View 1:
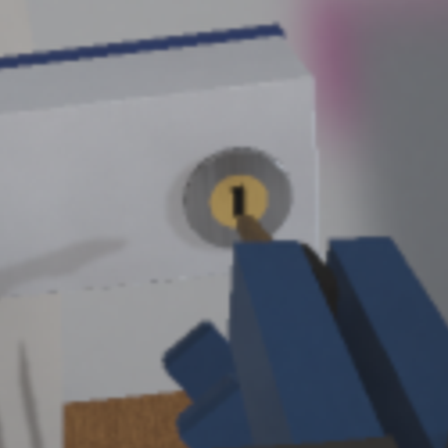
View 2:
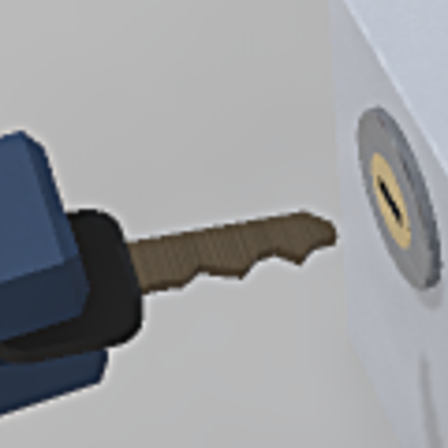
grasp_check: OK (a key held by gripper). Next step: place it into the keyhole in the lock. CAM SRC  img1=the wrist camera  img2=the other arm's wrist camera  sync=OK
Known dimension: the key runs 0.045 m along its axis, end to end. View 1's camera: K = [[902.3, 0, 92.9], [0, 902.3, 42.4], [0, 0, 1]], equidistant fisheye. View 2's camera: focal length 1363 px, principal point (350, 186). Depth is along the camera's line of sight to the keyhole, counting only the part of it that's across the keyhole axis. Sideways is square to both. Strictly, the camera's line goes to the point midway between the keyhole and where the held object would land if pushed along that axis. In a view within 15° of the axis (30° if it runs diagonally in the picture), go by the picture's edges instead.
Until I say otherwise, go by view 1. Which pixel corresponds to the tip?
(240, 224)
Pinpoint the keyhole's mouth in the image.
(239, 201)
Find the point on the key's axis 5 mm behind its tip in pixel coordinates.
(248, 233)
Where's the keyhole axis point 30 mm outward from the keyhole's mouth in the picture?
(261, 264)
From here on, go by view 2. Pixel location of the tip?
(333, 233)
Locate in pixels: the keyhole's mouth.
(390, 201)
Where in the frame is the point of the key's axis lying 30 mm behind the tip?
(107, 275)
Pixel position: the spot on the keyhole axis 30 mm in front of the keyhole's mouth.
(172, 271)
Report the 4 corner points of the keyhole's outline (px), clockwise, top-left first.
(379, 173), (402, 215), (402, 229), (379, 187)
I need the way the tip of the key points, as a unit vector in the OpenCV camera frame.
[0.92, -0.16, 0.35]
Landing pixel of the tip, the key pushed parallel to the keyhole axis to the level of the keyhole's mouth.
(395, 214)
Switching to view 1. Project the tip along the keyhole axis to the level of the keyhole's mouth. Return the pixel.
(235, 207)
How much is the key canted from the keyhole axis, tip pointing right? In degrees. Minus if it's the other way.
-11
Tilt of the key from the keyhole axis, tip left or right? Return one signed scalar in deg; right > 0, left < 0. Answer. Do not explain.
-11
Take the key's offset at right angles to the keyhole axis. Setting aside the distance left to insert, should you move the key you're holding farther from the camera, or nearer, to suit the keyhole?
Nearer
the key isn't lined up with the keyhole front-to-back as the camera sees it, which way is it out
back, away from the camera
